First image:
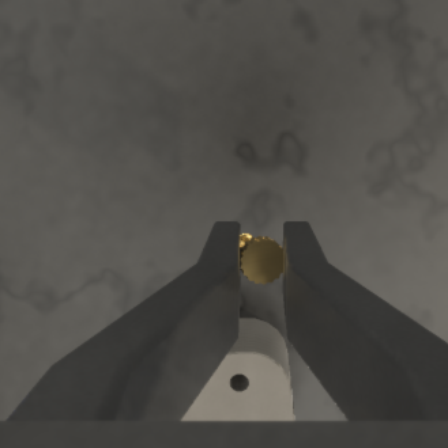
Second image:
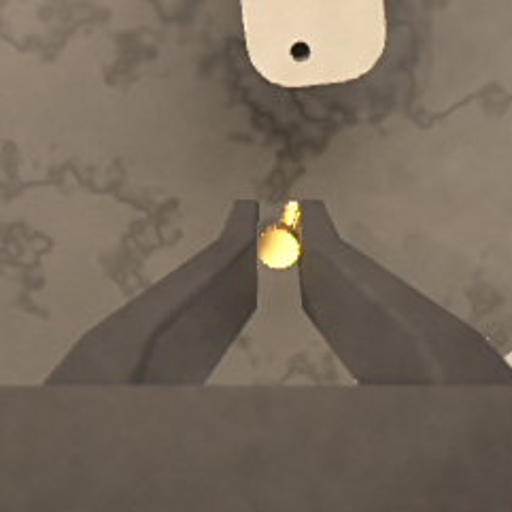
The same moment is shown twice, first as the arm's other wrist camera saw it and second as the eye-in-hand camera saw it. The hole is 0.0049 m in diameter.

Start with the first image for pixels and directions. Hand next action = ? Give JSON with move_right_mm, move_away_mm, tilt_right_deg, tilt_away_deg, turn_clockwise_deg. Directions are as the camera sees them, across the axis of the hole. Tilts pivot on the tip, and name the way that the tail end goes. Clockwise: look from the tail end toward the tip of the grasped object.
{"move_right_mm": -0.2, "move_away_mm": 38.3, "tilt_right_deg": -10, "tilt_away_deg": 7, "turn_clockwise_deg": 0}

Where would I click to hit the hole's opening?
[239, 382]

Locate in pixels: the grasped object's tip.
[245, 241]

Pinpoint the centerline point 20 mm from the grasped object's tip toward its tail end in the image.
[262, 260]

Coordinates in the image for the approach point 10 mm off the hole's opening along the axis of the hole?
[238, 403]

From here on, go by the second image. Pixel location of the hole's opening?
[300, 51]

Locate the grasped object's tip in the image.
[292, 209]

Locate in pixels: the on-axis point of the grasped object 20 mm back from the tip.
[278, 245]

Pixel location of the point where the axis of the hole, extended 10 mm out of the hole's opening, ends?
[302, 55]

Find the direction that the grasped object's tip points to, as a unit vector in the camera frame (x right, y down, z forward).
[0.18, -0.38, 0.91]

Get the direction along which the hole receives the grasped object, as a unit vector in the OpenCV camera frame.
[0.00, -0.27, 0.96]

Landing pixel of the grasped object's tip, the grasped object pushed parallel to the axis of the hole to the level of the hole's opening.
[291, 205]

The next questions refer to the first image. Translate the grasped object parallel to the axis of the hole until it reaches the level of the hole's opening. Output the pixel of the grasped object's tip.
[245, 237]

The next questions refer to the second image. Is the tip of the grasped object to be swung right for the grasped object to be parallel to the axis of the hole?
no

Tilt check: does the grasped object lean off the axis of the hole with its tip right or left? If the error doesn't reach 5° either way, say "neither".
right
